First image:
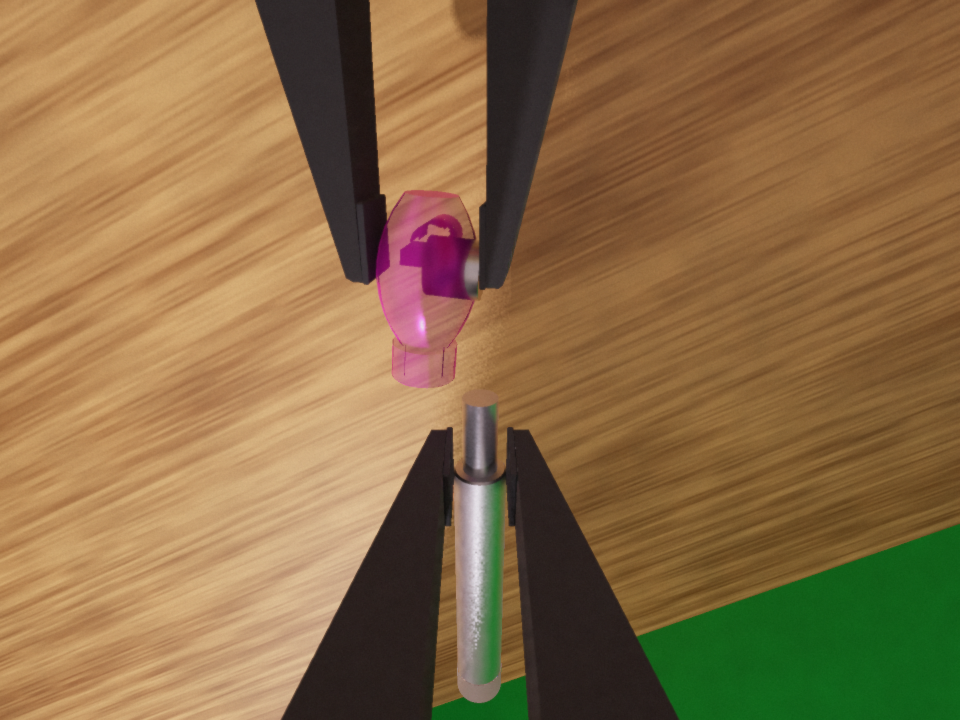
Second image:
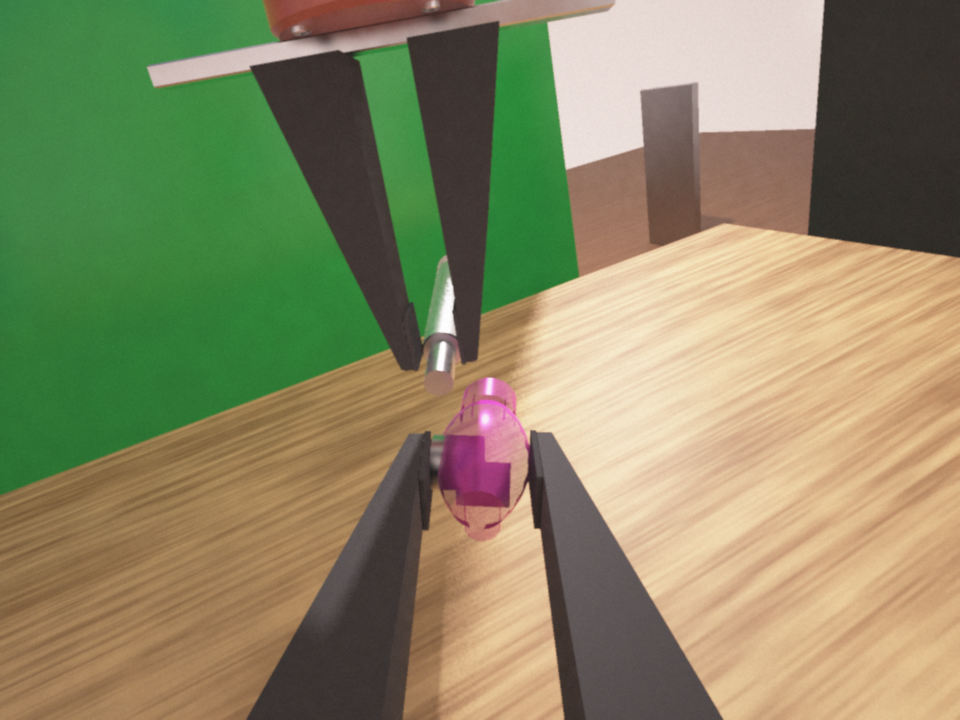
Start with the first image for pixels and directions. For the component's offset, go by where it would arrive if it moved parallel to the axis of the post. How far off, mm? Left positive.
15.4 mm

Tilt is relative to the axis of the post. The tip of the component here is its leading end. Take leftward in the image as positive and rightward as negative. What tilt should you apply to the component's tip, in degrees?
-4.6°

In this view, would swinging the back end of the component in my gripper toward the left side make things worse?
No

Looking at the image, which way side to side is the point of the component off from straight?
Left

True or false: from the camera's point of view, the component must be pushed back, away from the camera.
False
